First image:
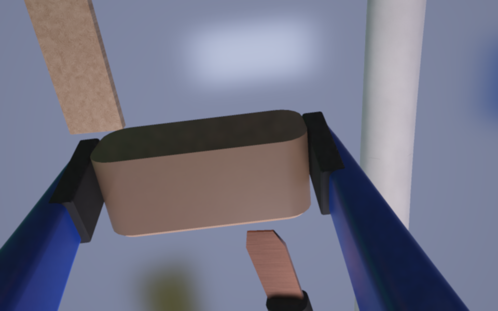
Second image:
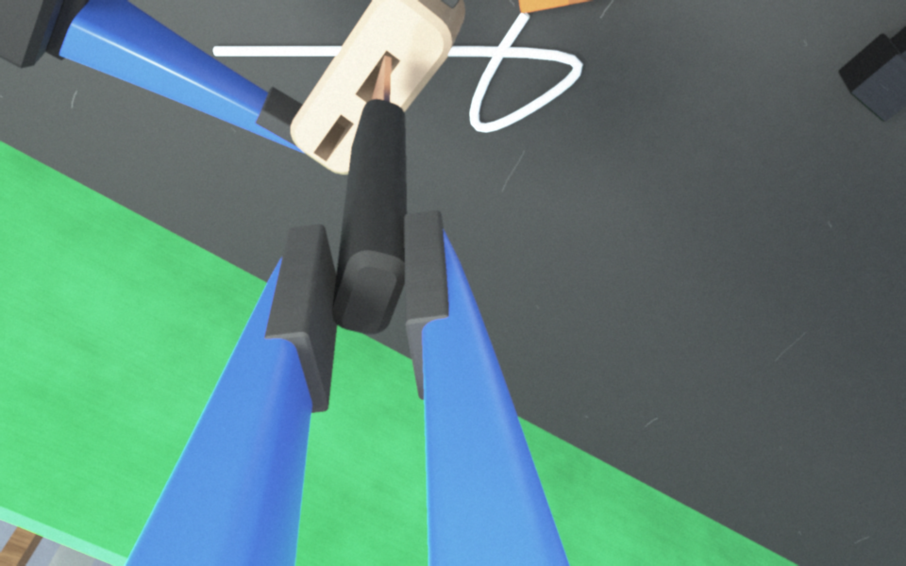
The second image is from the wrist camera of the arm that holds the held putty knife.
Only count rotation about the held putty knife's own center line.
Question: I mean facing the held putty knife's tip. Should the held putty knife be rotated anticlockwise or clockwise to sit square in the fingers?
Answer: clockwise

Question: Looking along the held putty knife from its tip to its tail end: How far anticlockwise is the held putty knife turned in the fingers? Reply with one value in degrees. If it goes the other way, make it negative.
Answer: 25
